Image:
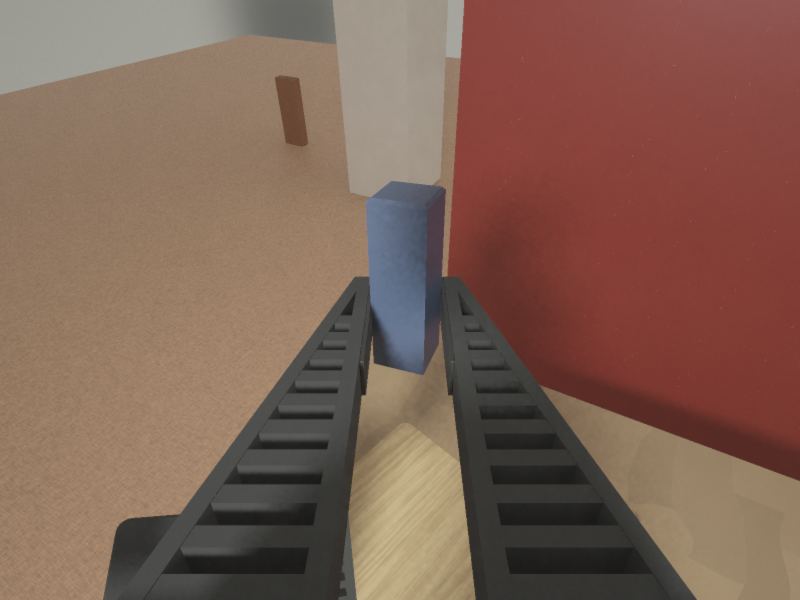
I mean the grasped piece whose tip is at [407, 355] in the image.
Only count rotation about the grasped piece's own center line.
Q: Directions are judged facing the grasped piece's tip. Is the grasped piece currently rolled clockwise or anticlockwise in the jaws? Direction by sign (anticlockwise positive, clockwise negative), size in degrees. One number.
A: 19.9
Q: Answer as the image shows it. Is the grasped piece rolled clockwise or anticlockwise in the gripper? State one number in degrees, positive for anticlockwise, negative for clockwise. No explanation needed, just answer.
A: -19.9
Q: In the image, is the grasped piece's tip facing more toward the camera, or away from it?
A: away
